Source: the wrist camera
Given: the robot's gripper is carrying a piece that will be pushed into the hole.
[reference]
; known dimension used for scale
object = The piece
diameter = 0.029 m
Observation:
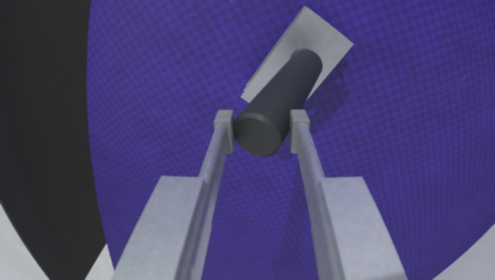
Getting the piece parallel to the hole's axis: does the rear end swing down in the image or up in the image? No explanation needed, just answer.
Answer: Up
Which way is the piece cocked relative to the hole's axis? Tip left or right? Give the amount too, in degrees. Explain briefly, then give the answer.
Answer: Tip at x=307, y=64
50 mm back along its center line: x=291, y=86
If it were straight, that would be at x=311, y=81
The difference has a component of 19.9 px left
At about 1.38 px/mm, that's 19.9 / 1.38 = 14.4 mm
Its rear end leans asin(14.4 / 50) = 17° that way, so its tip points right
=> 17° right
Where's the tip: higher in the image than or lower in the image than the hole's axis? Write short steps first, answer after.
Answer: Tip at x=307, y=64, hole at x=303, y=61
Gap along the axis ≈ 45.8 mm
Pushed straight in, it lands at x=304, y=53
Its miss has a component of 7.6 px up in the image
Scale that way ≈ 0.91 px/mm
Offset = 7.6 / 0.91 = 8.4 mm
=> Higher
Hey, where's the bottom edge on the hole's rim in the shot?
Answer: x=302, y=74
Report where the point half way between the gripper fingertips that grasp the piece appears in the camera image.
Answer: x=261, y=125
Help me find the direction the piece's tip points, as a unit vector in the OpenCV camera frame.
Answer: [0.44, -0.57, 0.70]
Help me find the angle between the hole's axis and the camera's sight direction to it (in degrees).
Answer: 14
